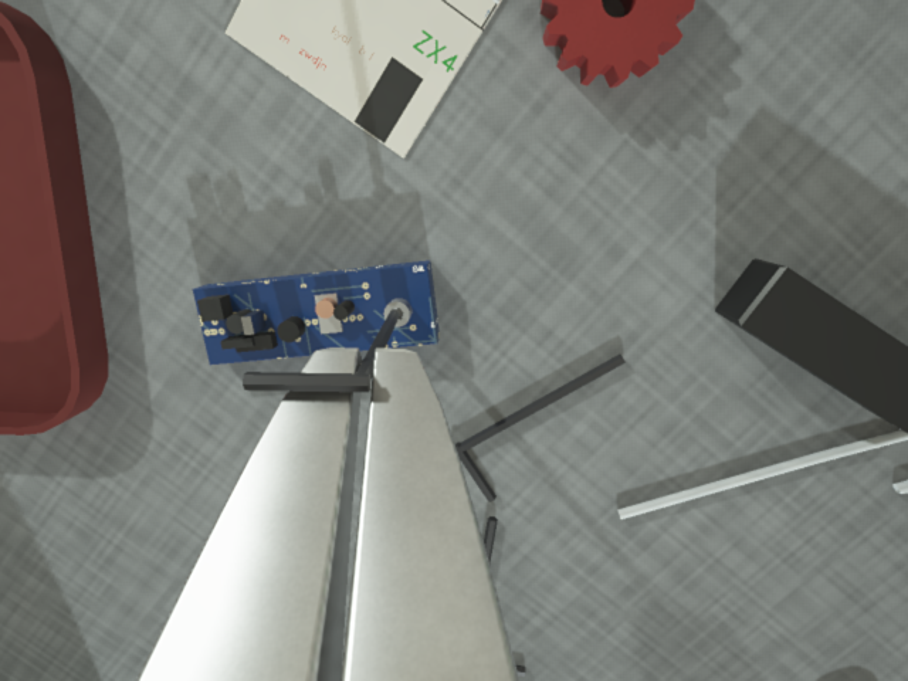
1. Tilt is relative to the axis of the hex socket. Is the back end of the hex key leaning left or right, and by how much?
Right, 3°

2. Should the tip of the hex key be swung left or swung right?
It should be swung right.

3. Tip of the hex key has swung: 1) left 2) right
1
